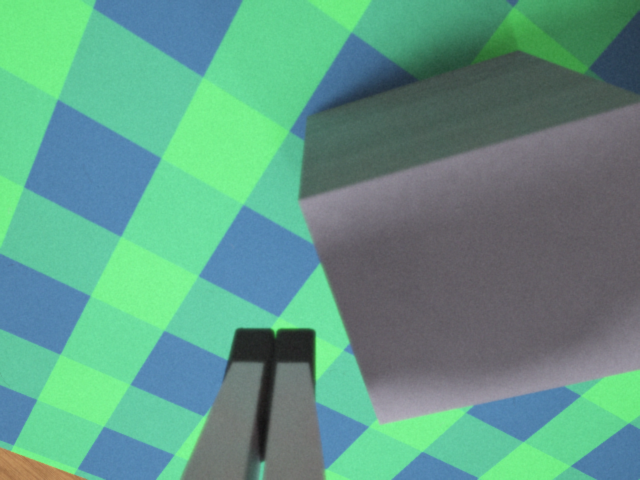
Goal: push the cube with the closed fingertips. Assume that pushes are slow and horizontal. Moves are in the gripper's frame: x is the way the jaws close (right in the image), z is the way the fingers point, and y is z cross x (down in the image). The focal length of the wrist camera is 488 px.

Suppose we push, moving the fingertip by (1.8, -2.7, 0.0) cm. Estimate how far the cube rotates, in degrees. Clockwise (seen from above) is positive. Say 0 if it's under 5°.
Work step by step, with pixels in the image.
The push goes from (276, 350) to (356, 253).
In the image, it goes mostly up.
The center of mass is at (453, 224). Projected to the push's height, it's at (474, 263).
The push's line passes left of the center of mass.
Pushing up, left of the center of mass, turns it clockwise.
Answer: 20

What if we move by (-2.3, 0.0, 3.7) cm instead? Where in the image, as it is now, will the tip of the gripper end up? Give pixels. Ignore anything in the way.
(208, 268)
